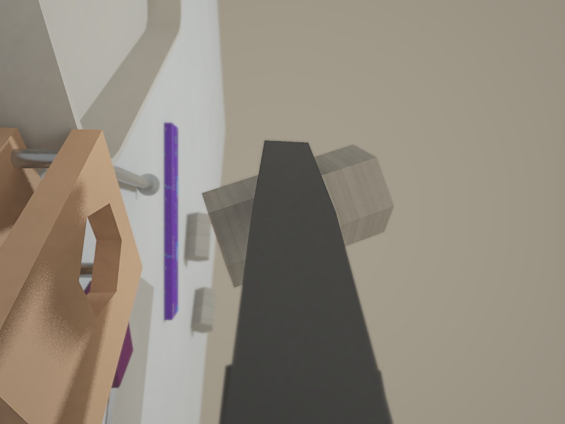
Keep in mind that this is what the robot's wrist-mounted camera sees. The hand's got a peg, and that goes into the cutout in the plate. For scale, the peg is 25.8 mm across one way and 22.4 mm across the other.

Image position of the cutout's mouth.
(103, 257)

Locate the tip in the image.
(217, 240)

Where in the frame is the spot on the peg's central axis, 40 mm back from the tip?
(356, 192)

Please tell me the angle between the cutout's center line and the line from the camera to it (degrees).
70 degrees

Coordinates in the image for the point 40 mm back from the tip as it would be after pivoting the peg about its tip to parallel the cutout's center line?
(370, 241)

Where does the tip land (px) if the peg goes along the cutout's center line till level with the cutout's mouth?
(98, 239)

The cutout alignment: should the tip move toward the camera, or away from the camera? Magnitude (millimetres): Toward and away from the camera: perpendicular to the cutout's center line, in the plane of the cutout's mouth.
Away, 3.9 mm

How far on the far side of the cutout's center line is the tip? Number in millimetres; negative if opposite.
-3.9

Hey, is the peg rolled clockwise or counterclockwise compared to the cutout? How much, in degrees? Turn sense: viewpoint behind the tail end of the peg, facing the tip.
Counterclockwise, 12 degrees

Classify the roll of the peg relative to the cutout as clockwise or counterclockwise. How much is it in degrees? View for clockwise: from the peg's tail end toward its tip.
Counterclockwise, 12 degrees

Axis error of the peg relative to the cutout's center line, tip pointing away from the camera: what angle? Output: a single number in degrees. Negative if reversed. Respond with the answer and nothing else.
-6
